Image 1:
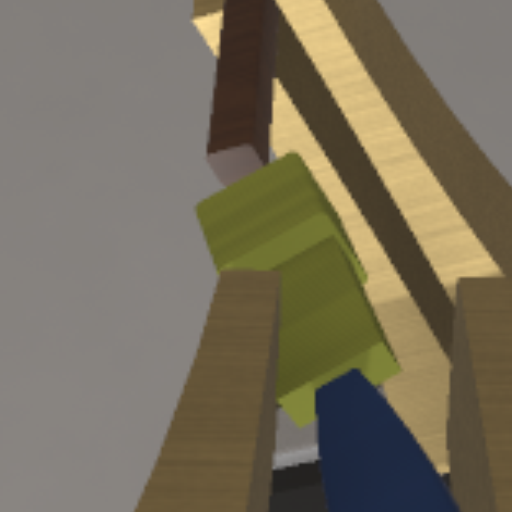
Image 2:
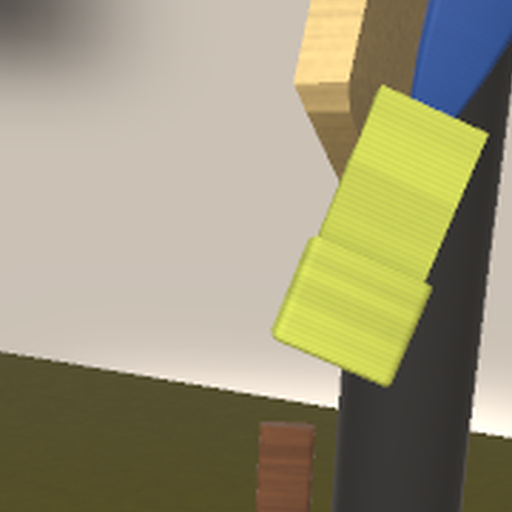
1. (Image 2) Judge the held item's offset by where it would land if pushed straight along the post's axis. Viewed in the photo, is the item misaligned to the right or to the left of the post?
Right
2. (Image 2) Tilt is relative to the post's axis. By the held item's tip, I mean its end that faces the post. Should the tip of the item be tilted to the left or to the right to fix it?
The tip should be tilted to the right.
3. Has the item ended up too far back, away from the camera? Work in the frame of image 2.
No
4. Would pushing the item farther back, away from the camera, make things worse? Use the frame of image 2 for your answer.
No
